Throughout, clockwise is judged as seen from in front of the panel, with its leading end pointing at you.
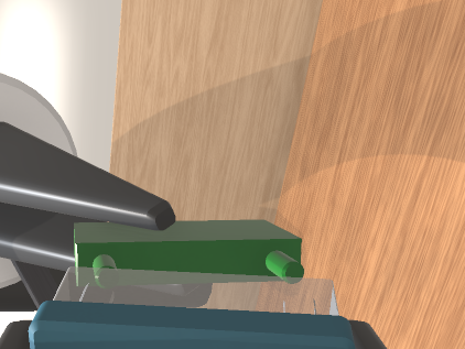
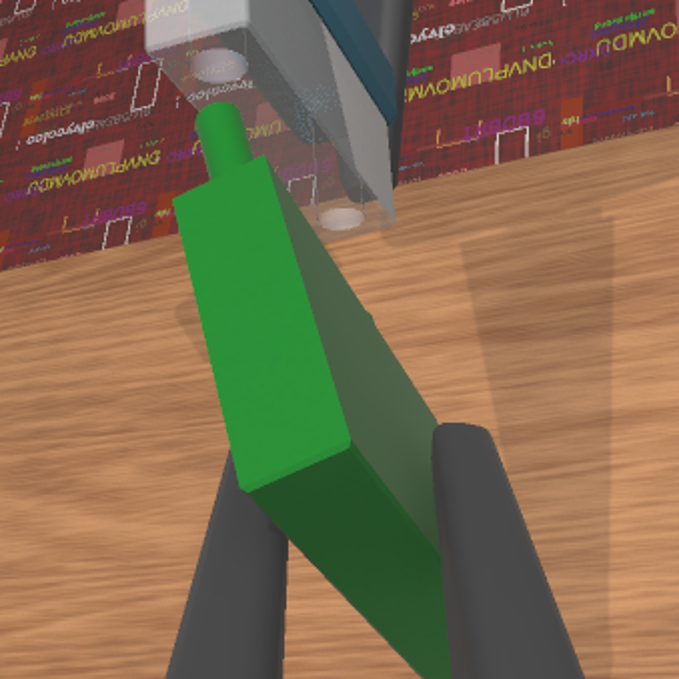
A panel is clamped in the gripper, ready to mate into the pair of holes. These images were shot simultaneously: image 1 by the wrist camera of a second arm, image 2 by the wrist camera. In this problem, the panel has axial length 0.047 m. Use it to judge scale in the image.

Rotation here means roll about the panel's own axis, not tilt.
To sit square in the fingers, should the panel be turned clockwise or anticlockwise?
Anticlockwise
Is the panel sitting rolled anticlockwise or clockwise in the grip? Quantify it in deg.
Clockwise, 23°
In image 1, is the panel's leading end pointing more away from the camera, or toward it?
Toward
